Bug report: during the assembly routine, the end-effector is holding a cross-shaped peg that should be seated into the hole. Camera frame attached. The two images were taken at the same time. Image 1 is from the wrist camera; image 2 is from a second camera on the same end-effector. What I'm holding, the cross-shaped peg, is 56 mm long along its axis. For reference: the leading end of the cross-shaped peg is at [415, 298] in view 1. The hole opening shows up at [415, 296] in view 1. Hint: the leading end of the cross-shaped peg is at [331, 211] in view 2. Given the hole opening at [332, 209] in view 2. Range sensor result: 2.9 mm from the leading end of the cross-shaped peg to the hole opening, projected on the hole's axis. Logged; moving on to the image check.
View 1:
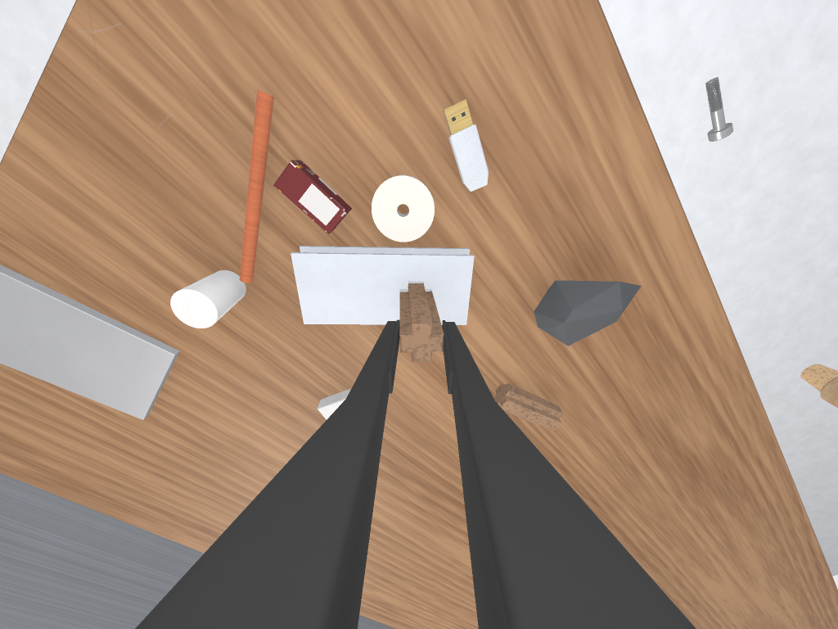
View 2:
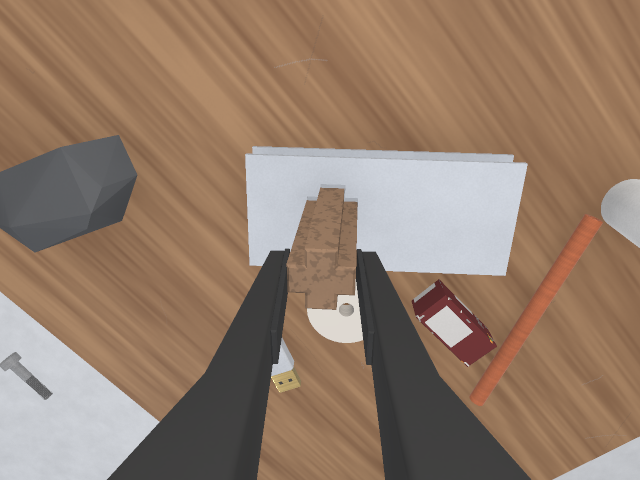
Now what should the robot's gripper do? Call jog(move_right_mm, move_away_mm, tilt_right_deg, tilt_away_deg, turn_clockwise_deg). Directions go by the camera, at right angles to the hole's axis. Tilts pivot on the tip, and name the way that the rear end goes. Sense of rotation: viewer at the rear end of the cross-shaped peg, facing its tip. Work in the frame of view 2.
jog(0.0, 0.0, 2, -2, 1)
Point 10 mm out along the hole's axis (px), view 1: [416, 303]
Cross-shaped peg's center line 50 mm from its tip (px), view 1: [421, 338]
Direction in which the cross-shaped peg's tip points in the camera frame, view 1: [-0.06, -0.43, 0.90]
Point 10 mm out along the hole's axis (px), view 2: [331, 217]
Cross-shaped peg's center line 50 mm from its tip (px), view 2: [322, 271]
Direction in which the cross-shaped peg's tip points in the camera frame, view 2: [0.08, -0.42, 0.90]
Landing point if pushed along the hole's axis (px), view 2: [332, 209]
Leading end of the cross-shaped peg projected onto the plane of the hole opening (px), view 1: [415, 296]
